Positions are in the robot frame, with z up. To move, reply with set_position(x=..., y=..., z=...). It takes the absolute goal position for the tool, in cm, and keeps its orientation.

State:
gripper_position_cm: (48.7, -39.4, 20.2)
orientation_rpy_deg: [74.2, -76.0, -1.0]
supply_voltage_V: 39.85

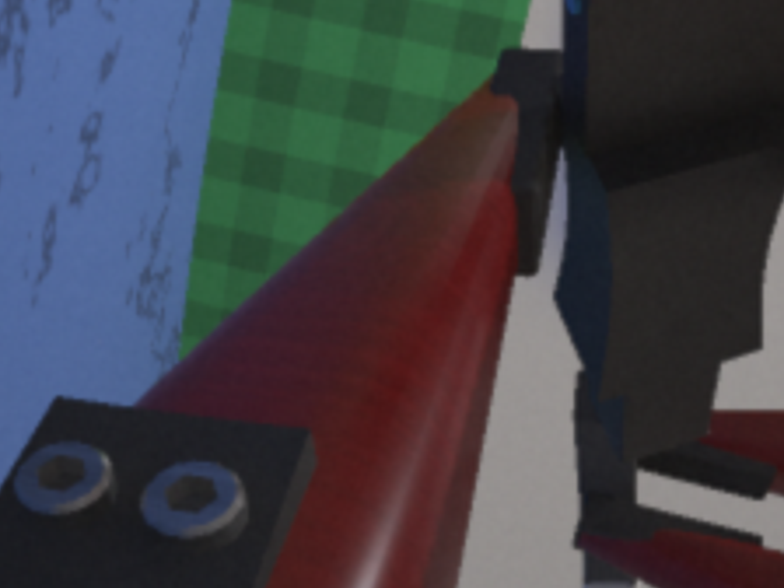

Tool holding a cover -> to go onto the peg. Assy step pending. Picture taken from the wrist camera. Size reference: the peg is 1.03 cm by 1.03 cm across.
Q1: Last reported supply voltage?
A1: 39.85 V
